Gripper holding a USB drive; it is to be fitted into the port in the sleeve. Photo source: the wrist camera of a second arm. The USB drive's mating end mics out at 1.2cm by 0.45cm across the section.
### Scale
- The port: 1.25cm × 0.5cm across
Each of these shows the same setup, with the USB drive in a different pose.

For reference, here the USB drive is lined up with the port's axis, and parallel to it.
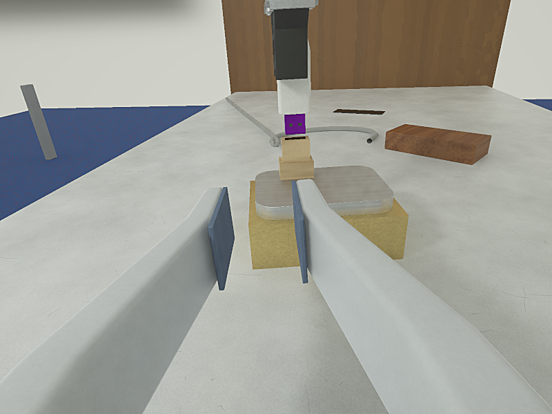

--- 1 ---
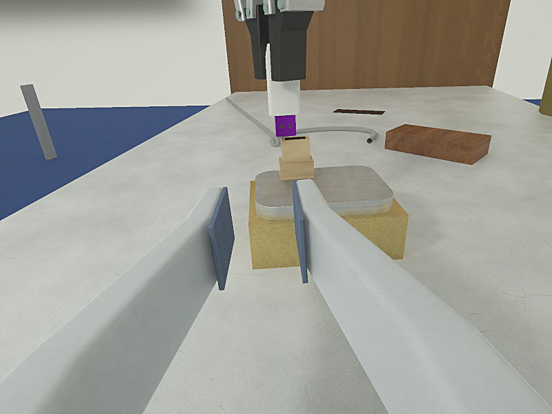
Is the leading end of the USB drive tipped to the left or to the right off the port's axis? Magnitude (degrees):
right, 1°
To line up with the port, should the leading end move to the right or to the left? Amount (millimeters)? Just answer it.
right, 6 mm
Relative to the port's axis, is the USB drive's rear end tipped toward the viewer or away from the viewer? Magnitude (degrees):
away, 9°
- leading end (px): (285, 135)
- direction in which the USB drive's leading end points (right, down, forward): [0.06, 0.95, 0.30]
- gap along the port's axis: 2 mm

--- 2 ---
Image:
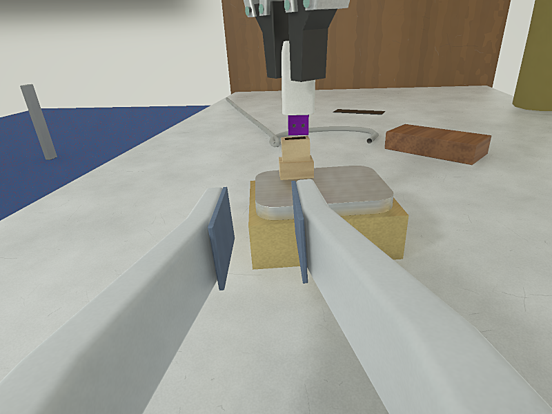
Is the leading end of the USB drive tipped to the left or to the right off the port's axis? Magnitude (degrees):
left, 1°
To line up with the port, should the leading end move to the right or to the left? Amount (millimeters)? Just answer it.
left, 2 mm
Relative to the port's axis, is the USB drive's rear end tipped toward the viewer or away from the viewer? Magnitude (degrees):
away, 2°
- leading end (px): (298, 134)
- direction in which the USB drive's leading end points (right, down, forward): [0.02, 0.91, 0.41]
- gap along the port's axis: 2 mm

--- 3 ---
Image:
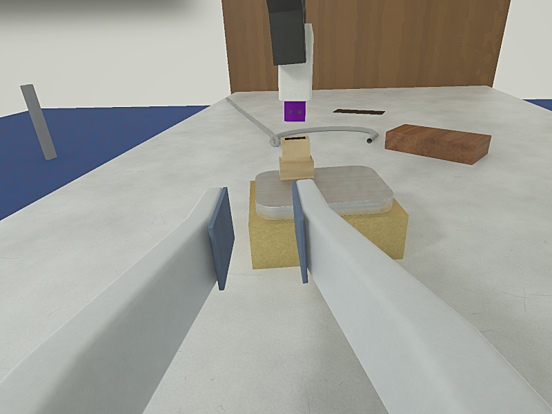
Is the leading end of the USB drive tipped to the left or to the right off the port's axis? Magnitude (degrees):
left, 2°
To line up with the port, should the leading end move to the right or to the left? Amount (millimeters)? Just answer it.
0 mm
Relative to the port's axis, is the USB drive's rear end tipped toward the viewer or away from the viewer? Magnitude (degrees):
toward, 3°
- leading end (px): (294, 120)
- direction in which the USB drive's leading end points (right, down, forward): [0.01, 0.87, 0.49]
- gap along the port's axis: 10 mm

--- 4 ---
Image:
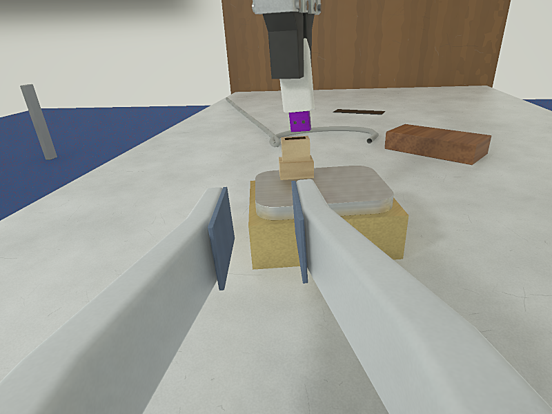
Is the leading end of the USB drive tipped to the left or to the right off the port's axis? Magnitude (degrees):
right, 5°
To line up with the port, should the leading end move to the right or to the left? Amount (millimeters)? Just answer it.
left, 4 mm
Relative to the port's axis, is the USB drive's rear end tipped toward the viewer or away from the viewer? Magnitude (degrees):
away, 4°
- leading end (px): (301, 131)
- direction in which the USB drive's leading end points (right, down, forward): [0.13, 0.92, 0.37]
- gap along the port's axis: 3 mm
